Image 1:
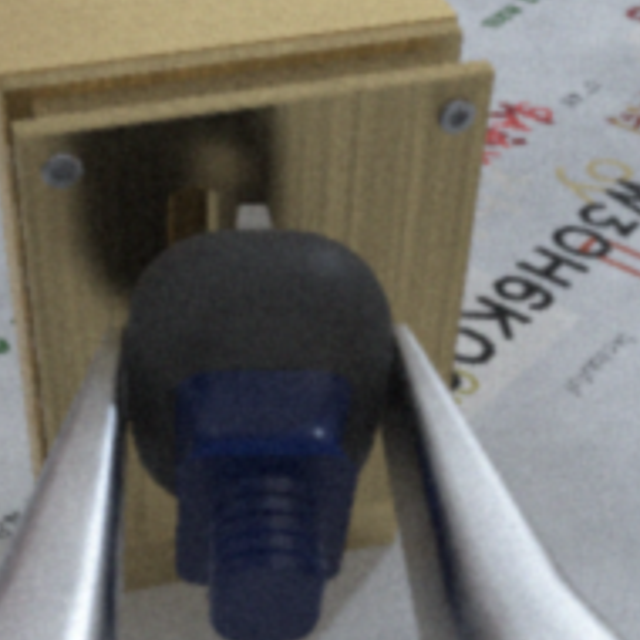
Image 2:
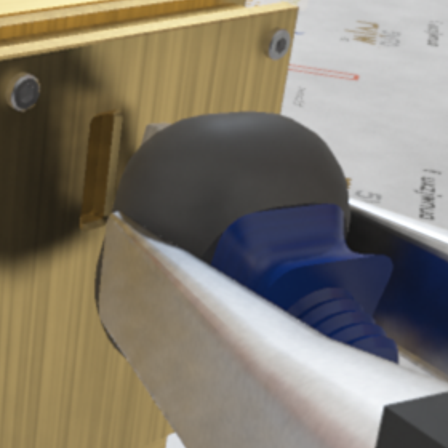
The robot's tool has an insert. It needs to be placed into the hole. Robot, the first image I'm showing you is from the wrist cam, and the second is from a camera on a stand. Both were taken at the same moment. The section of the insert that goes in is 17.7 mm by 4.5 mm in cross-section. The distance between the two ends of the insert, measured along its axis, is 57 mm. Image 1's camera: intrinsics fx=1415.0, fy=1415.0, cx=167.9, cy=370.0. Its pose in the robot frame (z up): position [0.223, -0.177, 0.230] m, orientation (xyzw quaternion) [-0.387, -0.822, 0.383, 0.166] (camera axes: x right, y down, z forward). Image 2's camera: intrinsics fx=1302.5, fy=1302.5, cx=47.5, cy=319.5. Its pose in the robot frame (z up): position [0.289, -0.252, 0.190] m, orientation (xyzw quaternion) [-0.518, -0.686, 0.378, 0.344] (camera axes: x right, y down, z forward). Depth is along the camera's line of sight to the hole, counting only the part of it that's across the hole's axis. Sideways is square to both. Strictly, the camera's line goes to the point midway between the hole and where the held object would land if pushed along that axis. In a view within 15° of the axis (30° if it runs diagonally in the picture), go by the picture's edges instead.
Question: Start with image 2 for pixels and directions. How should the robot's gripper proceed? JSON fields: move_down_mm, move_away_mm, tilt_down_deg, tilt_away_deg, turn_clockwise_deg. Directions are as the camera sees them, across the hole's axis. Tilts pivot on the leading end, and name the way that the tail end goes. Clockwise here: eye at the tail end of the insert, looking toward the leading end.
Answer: {"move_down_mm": 4.5, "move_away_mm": -6.3, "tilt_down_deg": -17, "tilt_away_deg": 5, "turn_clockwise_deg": 0}
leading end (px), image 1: (249, 242)
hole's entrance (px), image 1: (193, 246)
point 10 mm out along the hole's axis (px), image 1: (209, 288)
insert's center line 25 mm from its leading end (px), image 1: (256, 386)
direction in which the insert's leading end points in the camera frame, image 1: [0.00, -0.80, 0.60]
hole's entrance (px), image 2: (100, 171)
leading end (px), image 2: (145, 162)
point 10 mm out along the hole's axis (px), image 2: (144, 193)
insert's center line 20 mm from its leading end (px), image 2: (208, 236)
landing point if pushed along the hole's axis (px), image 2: (136, 157)
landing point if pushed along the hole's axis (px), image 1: (245, 234)
